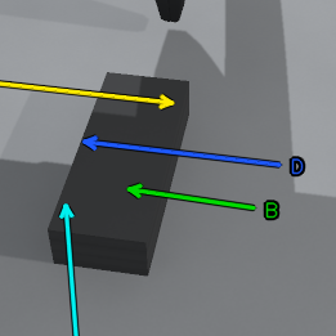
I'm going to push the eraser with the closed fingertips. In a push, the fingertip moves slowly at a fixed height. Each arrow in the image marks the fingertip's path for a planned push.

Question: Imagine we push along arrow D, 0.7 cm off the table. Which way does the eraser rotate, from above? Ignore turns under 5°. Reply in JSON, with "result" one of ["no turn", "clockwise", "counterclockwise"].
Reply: {"result": "counterclockwise"}
